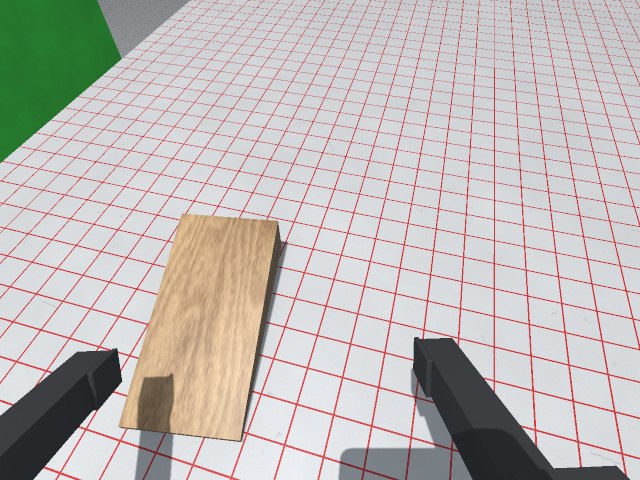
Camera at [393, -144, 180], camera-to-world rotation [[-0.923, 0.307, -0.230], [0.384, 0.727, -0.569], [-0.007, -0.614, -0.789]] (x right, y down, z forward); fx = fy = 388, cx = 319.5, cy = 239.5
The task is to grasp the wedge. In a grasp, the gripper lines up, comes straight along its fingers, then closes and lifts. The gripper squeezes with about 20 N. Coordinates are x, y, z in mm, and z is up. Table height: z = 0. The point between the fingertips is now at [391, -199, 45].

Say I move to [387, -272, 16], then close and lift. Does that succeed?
Yes

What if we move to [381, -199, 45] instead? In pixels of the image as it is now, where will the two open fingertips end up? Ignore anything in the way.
[149, 353] and [437, 343]

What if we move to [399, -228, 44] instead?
[93, 305] and [357, 296]

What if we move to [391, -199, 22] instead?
[144, 385] and [402, 375]

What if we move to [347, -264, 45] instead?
[203, 205] and [422, 199]

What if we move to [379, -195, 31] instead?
[167, 374] and [437, 364]

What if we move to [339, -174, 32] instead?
[286, 384] and [561, 374]
